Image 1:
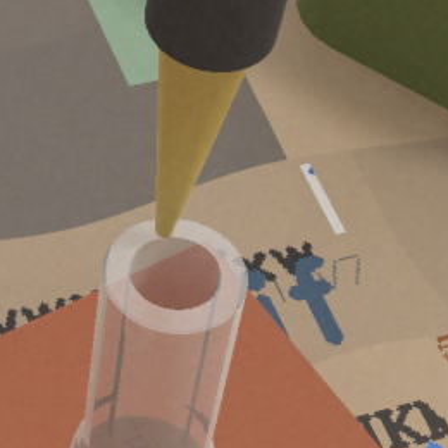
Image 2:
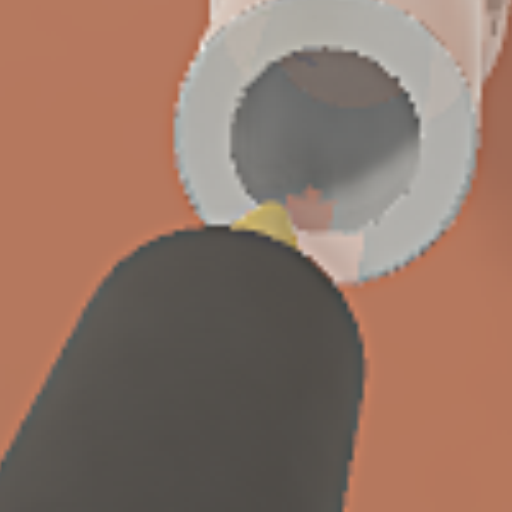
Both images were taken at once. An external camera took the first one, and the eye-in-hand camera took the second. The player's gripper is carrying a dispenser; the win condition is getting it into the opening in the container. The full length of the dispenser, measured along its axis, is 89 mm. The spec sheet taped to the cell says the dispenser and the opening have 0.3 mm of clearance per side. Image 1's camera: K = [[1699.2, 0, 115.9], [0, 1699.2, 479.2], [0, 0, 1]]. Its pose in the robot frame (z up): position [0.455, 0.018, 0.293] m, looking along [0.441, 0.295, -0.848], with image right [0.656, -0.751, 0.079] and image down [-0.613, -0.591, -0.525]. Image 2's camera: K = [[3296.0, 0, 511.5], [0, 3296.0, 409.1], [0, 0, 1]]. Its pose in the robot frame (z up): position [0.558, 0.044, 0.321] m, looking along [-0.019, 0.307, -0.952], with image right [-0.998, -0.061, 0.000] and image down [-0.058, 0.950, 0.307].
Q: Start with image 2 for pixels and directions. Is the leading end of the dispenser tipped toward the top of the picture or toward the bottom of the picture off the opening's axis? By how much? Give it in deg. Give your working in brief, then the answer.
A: Leading end at [271, 219]
50 mm back along its center line: [190, 452]
If it were straight, that would be at [193, 503]
The difference has a component of 51.1 px toward the top of the picture
At about 21.31 px/mm, that's 51.1 / 21.31 = 2.4 mm
Its tail end leans asin(2.4 / 50) = 3° that way, so its leading end points toward the bottom of the picture
Answer: 3° down
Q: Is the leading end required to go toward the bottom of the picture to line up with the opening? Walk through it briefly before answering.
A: Leading end at [271, 219], opening at [325, 141]
Gap along the axis ≈ 1.6 mm
Pushed straight in, it lands at [273, 213]
Its miss has a component of 71.5 px toward the bottom of the picture
Scale that way ≈ 16.45 px/mm
Offset = 71.5 / 16.45 = 4.3 mm
Answer: no
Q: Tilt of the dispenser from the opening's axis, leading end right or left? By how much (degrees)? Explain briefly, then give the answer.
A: Leading end at [271, 219]
50 mm back along its center line: [190, 452]
If it were straight, that would be at [193, 503]
The difference has a component of 1.0 px left
At about 22.53 px/mm, that's 1.0 / 22.53 = 0.0 mm
Its tail end leans asin(0.0 / 50) = 0° that way
Answer: 0°
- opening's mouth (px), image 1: [175, 273]
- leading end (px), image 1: [163, 230]
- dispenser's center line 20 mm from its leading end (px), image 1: [189, 120]
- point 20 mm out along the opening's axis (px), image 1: [194, 161]
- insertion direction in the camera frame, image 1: [-0.08, 0.52, 0.85]
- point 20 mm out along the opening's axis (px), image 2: [305, 227]
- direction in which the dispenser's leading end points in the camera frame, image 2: [0.00, -0.26, 0.97]
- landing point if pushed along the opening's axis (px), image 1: [162, 239]
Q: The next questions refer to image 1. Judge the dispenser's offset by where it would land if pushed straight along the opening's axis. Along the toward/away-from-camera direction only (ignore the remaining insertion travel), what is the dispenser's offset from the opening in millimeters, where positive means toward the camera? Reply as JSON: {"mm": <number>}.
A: {"mm": -4.9}
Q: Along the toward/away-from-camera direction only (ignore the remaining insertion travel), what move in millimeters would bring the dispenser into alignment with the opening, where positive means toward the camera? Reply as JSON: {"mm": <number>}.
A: {"mm": 4.9}
